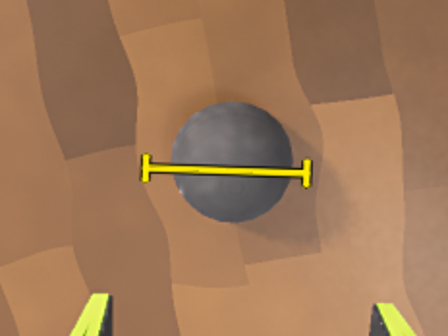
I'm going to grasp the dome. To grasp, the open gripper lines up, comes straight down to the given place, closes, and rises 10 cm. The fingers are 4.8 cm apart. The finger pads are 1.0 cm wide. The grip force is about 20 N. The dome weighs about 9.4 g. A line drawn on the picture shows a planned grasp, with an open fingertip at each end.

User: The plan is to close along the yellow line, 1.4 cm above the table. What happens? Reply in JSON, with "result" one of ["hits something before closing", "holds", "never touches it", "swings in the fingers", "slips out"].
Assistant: {"result": "slips out"}
